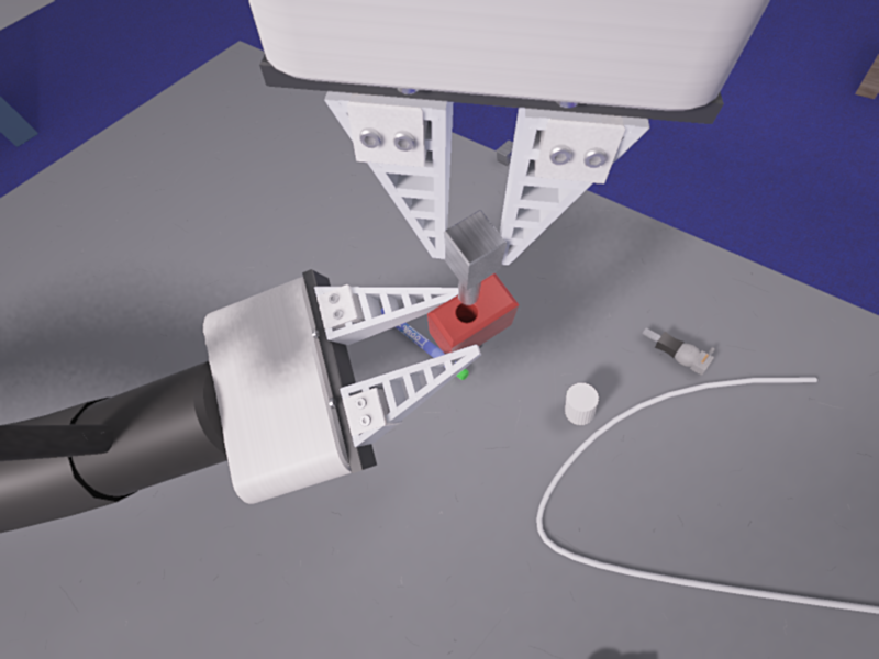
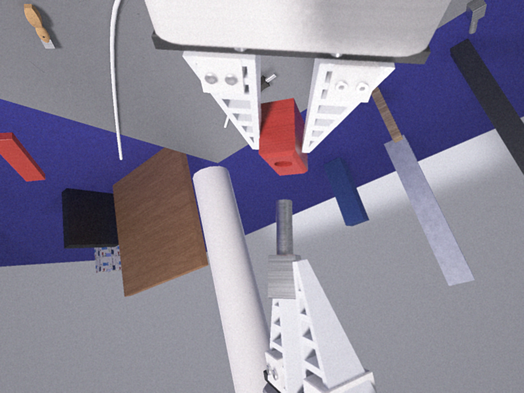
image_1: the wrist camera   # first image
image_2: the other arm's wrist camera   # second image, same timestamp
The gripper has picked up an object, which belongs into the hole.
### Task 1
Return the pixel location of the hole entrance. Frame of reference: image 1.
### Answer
(466, 312)
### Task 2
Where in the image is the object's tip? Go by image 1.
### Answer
(468, 294)
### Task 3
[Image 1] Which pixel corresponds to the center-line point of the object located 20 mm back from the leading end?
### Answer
(470, 274)
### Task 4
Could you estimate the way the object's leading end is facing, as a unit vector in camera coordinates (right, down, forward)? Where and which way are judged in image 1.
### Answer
[0.00, 0.33, 0.95]
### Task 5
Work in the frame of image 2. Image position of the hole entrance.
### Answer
(283, 164)
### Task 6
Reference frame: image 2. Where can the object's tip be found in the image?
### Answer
(283, 201)
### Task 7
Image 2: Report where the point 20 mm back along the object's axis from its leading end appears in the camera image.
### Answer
(284, 238)
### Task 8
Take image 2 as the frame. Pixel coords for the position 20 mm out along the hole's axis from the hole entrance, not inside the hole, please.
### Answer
(283, 198)
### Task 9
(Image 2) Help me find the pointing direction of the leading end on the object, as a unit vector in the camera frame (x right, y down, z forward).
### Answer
[0.00, -0.97, 0.25]
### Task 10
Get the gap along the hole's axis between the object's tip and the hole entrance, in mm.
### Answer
21.3
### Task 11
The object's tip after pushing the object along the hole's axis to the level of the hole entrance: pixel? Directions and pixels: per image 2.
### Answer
(283, 164)
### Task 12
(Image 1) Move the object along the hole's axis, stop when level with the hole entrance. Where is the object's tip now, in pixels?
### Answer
(466, 312)
